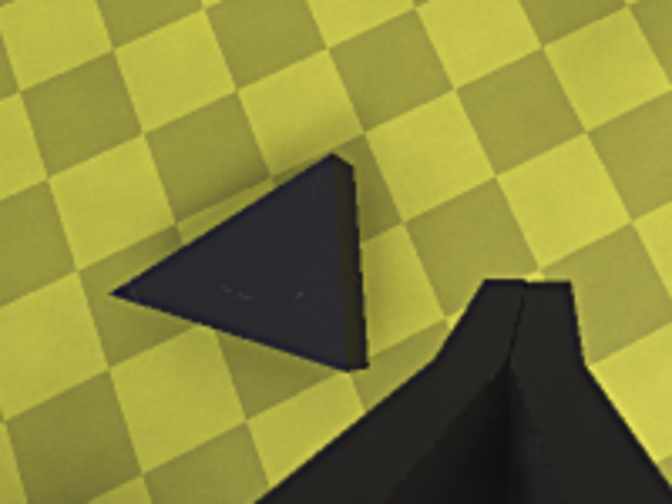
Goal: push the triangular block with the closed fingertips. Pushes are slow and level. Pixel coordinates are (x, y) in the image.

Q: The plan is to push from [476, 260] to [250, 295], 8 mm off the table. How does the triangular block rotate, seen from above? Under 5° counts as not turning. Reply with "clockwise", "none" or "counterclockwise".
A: clockwise
